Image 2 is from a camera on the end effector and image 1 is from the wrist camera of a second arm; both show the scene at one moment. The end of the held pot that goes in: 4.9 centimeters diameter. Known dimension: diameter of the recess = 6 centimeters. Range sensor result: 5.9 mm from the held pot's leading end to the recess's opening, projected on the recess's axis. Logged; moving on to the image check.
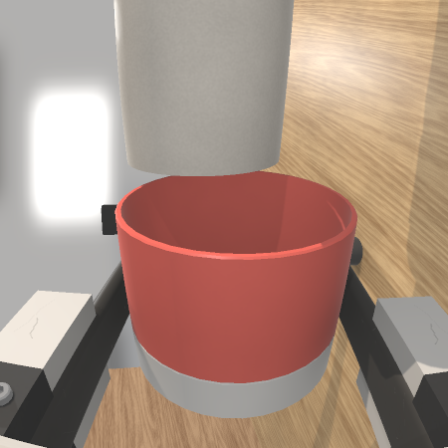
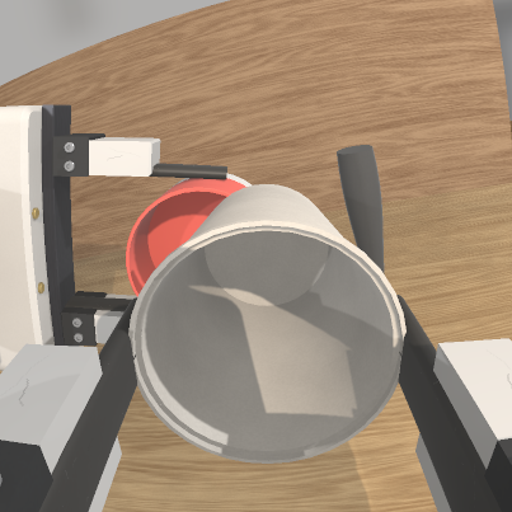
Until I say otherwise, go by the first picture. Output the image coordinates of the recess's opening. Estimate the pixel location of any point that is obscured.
[236, 199]
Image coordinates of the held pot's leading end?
[203, 156]
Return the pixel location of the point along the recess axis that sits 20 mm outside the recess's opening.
[238, 123]
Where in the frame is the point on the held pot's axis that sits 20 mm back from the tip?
[203, 94]
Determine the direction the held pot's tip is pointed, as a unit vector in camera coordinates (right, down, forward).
[-0.02, 0.90, 0.43]
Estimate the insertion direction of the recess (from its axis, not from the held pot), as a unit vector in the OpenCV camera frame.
[-0.02, 0.90, 0.43]
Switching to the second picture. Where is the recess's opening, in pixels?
[200, 265]
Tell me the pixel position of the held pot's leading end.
[266, 248]
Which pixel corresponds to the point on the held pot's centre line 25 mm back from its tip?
[266, 269]
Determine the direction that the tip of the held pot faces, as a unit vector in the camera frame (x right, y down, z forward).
[0.00, -0.32, 0.95]
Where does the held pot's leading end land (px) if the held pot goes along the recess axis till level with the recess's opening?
[266, 243]
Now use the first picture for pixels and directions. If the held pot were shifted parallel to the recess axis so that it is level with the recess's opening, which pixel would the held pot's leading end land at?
[203, 173]
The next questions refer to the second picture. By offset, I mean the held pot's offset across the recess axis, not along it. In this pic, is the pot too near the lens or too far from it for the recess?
Too near
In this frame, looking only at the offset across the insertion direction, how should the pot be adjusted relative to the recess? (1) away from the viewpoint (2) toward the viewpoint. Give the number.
1
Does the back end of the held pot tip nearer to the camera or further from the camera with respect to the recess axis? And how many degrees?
0 degrees
